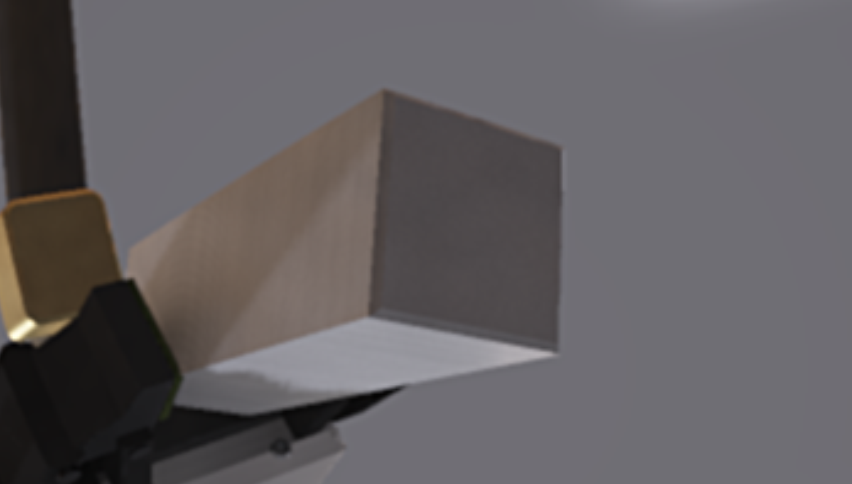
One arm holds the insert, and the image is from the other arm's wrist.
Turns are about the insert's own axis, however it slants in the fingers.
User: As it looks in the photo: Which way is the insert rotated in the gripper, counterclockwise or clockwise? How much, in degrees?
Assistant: Clockwise, 24°
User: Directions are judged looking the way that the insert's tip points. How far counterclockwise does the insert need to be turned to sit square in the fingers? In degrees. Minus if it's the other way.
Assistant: -24
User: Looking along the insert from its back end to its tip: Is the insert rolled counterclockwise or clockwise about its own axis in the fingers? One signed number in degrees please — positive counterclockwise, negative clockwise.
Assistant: 24
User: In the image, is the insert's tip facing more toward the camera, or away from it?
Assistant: Toward
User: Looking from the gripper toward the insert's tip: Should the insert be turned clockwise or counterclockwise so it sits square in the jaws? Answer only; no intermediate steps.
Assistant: Clockwise
